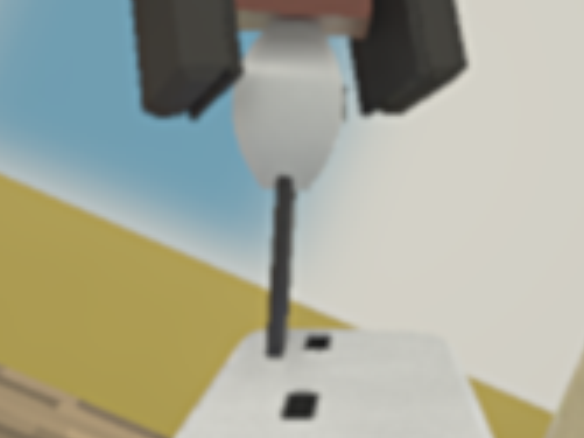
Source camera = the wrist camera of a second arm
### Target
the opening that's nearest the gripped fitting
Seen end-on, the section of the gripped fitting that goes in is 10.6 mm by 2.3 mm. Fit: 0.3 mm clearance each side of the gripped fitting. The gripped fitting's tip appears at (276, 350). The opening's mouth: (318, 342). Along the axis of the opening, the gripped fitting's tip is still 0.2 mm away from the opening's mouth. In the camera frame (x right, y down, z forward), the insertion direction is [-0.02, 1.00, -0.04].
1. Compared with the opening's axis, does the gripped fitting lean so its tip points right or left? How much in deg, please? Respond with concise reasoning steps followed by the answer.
Tip at (276, 350)
30 mm back along its center line: (291, 105)
If it were straight, that would be at (280, 105)
The difference has a component of 10.4 px right
At about 8.1 px/mm, that's 10.4 / 8.1 = 1.3 mm
Its rear end leans asin(1.3 / 30) = 2° that way, so its tip points left
Answer: 2° left
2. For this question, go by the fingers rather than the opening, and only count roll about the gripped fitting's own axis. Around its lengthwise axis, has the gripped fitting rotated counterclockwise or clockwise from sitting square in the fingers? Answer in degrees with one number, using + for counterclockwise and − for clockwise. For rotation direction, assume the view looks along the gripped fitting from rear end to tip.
-26
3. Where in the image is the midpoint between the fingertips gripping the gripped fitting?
(307, 99)
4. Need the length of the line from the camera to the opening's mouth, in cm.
13.7 cm
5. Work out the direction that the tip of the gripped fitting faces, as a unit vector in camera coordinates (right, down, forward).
[-0.06, 1.00, -0.04]
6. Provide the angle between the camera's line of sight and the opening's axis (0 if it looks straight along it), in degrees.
80
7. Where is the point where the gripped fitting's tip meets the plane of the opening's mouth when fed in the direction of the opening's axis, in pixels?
(276, 352)
